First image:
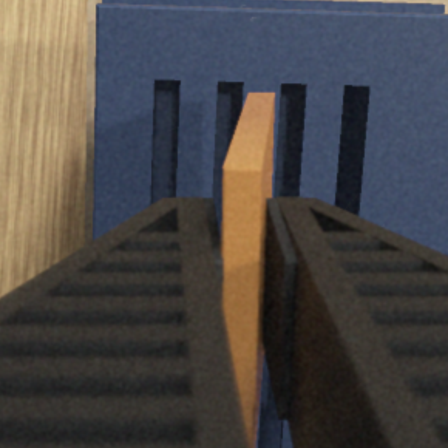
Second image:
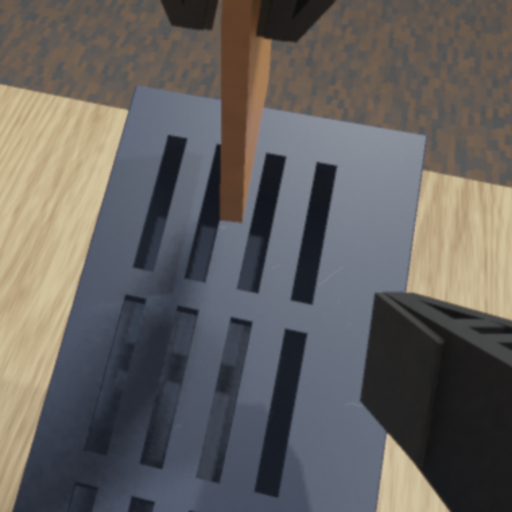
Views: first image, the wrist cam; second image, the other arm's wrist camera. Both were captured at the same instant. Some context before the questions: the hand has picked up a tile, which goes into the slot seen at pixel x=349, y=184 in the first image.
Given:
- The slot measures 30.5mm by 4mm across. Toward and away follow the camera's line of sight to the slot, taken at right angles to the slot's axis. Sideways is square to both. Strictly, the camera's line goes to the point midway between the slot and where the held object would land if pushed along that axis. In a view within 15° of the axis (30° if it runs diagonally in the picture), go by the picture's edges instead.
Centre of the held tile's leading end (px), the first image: (258, 200)
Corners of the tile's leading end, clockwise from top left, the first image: (248, 92), (274, 92), (268, 304), (243, 303)
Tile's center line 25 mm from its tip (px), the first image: (251, 246)
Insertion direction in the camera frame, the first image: [0.00, -0.30, 0.95]
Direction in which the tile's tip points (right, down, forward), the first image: [0.12, -0.28, 0.95]
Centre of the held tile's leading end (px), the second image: (245, 148)
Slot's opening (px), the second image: (314, 230)
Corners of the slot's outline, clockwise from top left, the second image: (316, 161), (337, 165), (312, 305), (290, 300)
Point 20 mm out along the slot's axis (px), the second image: (341, 166)
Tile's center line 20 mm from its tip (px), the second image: (248, 63)
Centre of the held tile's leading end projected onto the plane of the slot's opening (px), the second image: (230, 208)
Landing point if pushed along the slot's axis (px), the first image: (248, 172)

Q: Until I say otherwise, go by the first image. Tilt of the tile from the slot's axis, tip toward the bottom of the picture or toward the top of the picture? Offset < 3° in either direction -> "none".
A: none

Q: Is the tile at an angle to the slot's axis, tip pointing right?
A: Yes

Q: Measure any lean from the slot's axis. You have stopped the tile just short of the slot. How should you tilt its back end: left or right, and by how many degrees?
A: Right, 7°

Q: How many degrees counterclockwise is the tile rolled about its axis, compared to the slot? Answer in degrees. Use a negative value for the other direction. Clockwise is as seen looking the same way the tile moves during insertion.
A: 2

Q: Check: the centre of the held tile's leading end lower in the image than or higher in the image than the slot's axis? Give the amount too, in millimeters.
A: 1.9 mm higher
